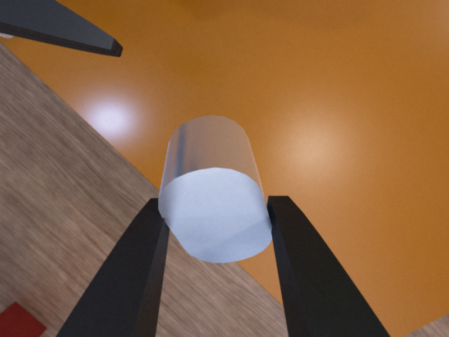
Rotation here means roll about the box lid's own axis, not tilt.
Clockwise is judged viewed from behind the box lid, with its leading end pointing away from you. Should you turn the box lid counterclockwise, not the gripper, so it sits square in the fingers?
No

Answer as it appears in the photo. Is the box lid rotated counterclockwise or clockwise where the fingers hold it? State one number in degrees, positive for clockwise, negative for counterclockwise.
-17.0

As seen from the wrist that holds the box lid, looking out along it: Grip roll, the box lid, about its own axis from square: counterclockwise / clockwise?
Counterclockwise
